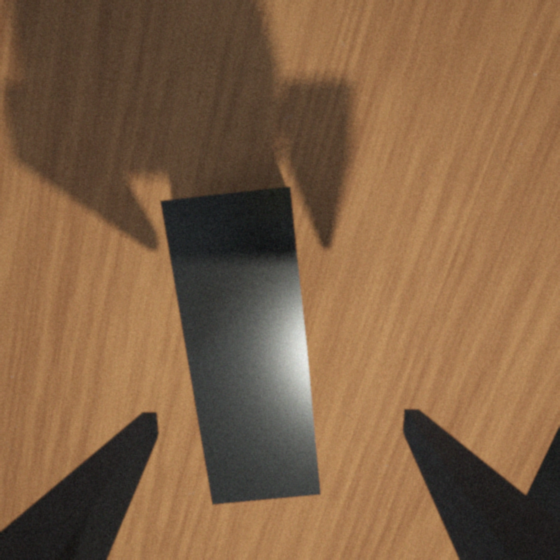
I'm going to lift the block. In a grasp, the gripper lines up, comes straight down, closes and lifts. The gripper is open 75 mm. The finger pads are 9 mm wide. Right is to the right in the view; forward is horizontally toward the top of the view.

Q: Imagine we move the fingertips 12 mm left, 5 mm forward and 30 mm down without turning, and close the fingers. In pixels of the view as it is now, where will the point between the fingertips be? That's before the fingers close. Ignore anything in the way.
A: [248, 363]

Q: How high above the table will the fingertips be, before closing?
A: 68 mm

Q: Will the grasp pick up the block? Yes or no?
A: No
